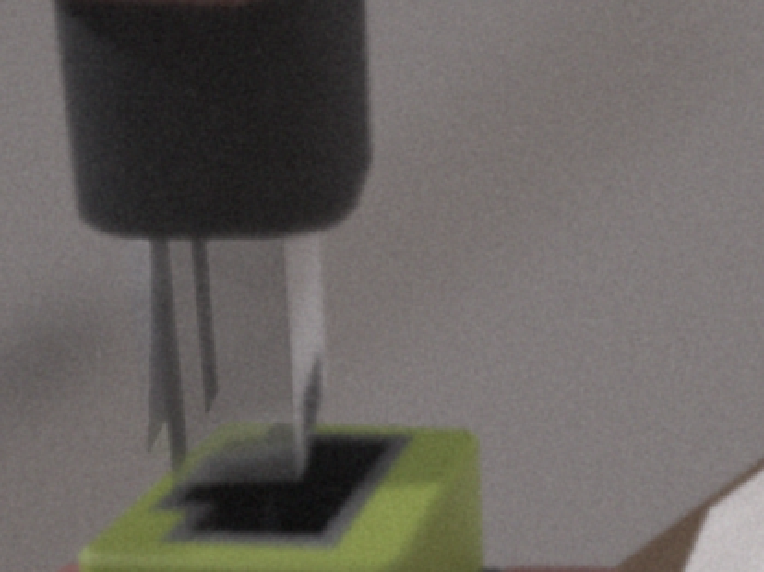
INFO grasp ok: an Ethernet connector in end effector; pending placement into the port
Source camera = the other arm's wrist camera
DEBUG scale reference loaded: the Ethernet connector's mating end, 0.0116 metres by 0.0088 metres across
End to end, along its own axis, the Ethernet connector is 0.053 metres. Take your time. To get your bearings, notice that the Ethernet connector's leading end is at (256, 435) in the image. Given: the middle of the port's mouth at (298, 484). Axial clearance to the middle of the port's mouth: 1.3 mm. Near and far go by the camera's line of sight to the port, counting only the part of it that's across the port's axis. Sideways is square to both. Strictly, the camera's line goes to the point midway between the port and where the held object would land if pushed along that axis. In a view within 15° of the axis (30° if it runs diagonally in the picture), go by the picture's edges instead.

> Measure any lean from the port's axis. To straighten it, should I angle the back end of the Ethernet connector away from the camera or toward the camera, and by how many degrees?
Away from the camera, 4 degrees
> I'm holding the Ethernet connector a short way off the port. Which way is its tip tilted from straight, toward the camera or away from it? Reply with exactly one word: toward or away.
away
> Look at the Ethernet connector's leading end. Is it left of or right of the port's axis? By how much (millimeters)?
2.1 mm left
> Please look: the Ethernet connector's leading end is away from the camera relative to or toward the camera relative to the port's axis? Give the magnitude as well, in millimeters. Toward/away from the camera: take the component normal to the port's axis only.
4.7 mm away
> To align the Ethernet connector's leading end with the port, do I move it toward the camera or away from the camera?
toward
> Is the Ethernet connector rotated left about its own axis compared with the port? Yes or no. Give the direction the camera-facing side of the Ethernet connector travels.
no
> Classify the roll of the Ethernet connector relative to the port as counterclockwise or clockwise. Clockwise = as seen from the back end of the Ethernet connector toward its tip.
counterclockwise
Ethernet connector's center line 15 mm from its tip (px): (238, 193)
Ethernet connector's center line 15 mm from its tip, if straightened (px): (233, 189)
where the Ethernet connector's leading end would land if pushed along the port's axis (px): (258, 455)
